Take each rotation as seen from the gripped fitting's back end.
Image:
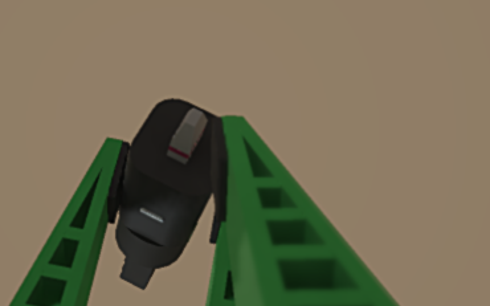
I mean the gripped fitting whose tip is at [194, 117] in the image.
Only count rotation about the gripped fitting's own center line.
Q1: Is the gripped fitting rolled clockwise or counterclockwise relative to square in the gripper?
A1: counterclockwise
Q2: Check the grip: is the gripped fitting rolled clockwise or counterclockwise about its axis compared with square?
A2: counterclockwise
